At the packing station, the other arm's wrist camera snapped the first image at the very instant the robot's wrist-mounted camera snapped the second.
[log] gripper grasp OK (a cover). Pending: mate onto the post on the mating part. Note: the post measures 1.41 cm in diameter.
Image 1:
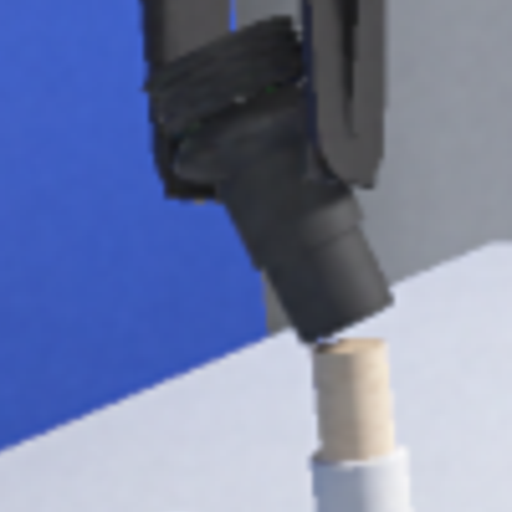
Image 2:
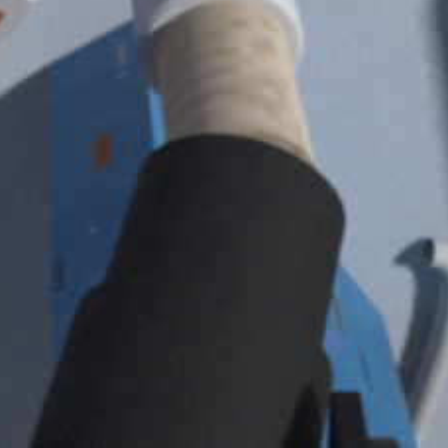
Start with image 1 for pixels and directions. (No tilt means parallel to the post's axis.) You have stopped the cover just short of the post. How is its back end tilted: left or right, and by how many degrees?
Left, 21°
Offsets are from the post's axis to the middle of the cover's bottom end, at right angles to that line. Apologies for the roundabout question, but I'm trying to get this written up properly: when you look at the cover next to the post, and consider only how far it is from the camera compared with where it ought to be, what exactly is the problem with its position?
It's too far from the camera
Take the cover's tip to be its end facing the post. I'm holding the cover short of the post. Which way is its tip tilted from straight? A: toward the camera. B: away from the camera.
A
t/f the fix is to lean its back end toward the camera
true
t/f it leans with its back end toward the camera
false
